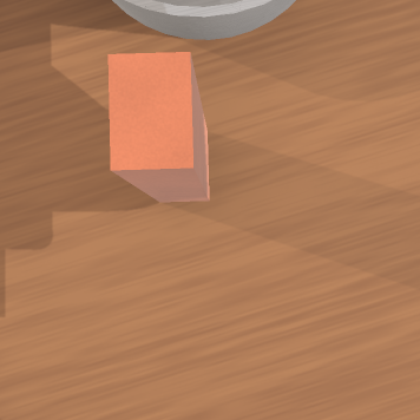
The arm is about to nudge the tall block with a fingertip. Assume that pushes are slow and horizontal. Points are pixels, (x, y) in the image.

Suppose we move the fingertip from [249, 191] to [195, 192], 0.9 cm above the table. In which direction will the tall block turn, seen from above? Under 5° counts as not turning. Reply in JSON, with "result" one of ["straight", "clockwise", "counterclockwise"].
{"result": "clockwise"}
